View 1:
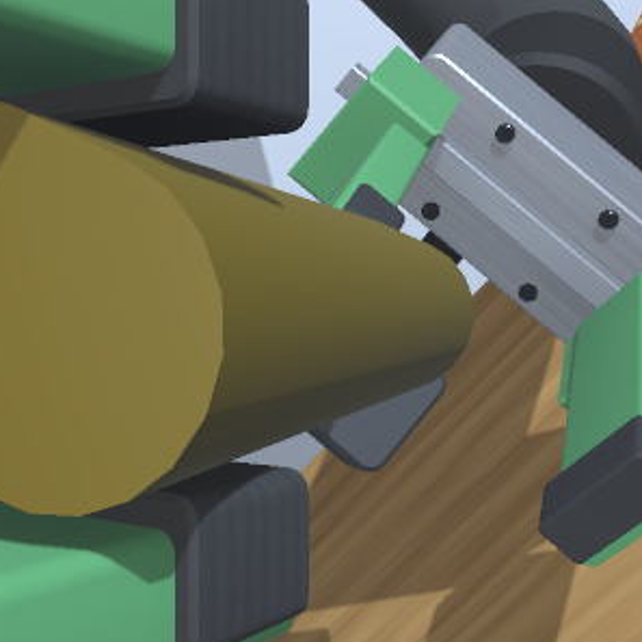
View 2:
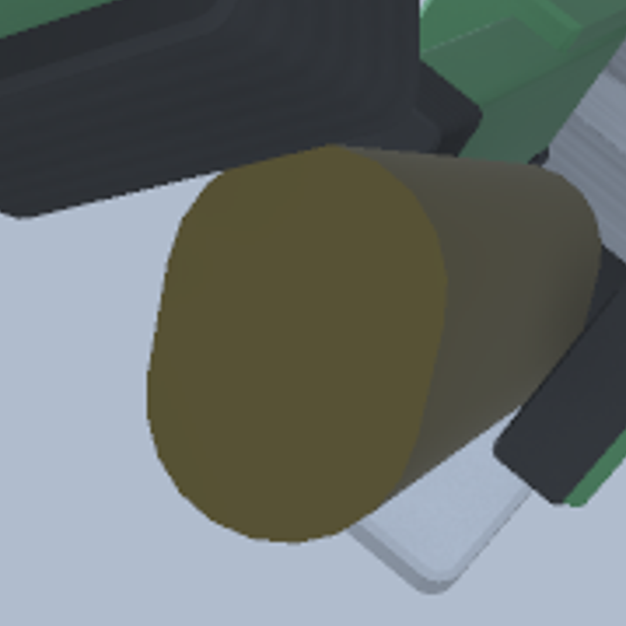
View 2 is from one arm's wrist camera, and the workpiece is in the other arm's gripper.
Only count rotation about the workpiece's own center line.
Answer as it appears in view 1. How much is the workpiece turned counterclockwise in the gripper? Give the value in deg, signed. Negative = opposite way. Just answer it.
-25

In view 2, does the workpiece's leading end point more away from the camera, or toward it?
Toward

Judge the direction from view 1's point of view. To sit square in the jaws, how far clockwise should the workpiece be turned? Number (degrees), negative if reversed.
-25

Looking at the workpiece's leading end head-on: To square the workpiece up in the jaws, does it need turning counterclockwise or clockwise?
Clockwise
